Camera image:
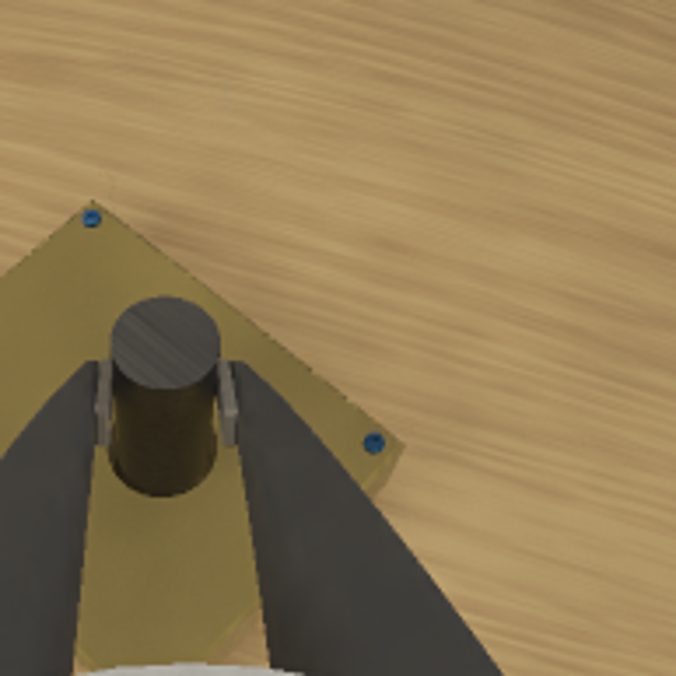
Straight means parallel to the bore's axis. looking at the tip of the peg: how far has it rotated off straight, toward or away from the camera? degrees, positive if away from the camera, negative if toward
-4.0°
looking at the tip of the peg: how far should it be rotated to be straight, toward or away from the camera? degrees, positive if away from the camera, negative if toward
+4.0°
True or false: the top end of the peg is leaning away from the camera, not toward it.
True
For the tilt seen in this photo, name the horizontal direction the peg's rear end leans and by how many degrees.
Right, 3.2°
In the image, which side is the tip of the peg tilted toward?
Left
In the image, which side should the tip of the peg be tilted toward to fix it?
Right
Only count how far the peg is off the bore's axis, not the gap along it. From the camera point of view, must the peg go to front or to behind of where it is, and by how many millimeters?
To behind, 3 mm
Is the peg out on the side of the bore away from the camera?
No
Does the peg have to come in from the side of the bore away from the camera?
No
